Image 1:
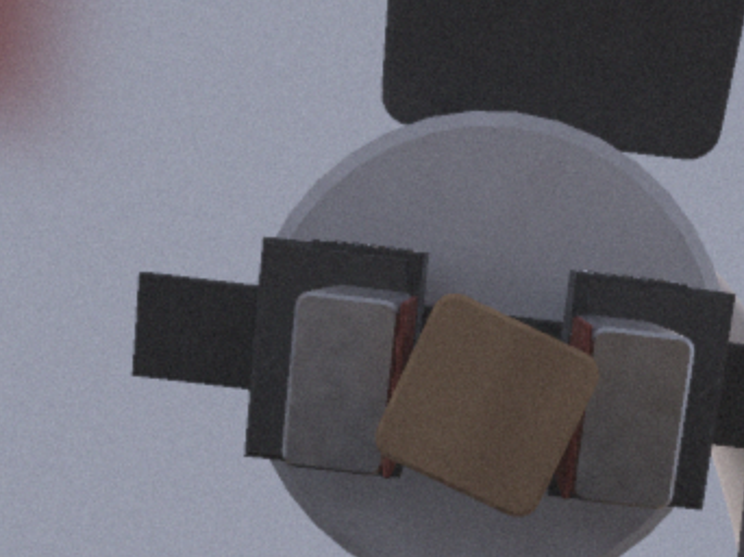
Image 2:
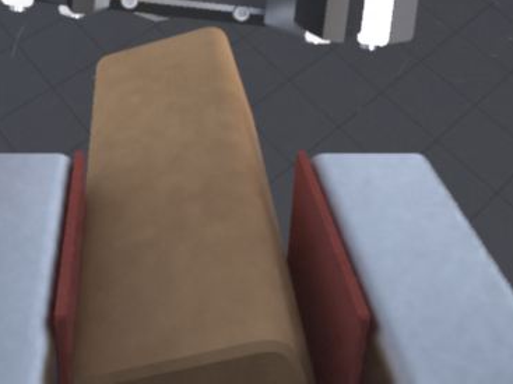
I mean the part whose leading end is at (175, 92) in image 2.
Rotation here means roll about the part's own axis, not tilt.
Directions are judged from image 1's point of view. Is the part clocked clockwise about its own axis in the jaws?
Yes
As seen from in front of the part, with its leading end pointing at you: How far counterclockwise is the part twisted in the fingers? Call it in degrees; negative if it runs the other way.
-19
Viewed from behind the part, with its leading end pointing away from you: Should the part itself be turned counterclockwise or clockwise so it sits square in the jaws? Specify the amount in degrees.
Clockwise, 19°
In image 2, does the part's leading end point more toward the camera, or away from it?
Away
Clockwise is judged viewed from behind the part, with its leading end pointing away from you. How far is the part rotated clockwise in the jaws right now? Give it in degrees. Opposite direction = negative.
-19
